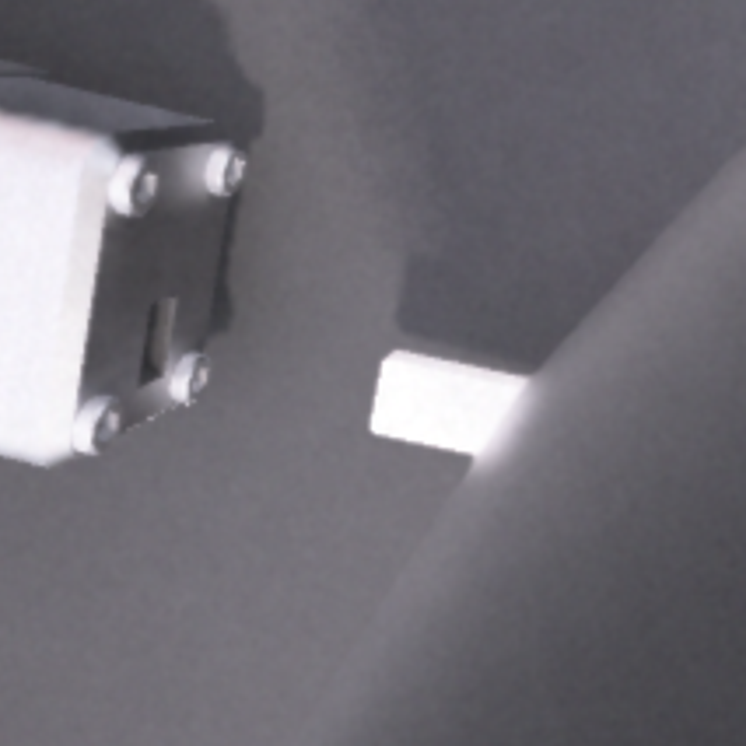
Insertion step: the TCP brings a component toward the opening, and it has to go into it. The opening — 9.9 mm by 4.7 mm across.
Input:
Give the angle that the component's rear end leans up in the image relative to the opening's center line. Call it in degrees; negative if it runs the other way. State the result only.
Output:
1.8
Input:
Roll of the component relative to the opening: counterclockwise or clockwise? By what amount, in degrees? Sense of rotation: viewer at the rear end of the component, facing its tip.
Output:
counterclockwise, 0.1 degrees
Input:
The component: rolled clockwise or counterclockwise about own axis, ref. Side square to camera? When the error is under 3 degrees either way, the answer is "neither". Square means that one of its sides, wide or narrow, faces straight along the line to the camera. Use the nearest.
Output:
counterclockwise
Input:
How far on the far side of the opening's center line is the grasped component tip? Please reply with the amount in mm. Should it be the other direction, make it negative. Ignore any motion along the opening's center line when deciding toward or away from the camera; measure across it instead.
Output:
3.3
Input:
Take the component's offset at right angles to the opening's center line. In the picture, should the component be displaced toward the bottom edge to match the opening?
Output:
Yes
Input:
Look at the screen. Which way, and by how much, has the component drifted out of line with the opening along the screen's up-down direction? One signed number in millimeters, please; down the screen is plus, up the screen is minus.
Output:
-0.9 mm
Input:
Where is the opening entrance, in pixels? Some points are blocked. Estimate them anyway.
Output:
[157, 341]
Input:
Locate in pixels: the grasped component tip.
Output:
[382, 389]
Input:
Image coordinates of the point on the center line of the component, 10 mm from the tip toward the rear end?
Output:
[461, 406]
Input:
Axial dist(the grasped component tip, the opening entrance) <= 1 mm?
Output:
no
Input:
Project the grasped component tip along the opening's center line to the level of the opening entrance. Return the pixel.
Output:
[173, 337]
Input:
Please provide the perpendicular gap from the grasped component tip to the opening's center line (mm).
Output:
3.4 mm
